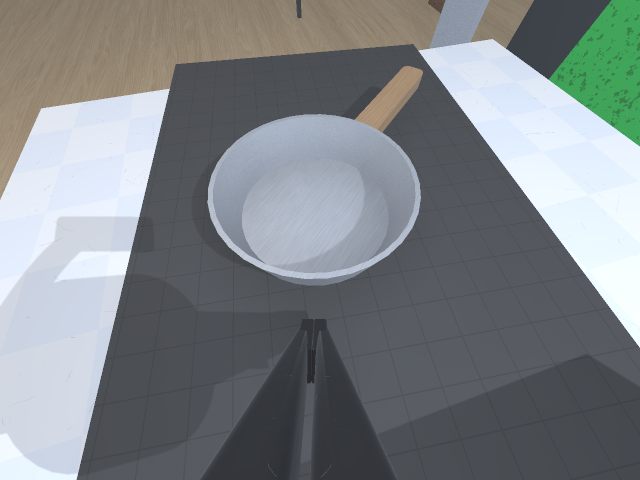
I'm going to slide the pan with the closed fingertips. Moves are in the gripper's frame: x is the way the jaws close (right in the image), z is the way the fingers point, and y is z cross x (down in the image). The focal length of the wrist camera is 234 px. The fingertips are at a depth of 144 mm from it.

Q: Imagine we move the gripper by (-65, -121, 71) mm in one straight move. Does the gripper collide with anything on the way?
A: Yes

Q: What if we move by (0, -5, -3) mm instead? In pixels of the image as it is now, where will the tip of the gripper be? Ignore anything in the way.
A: (313, 325)
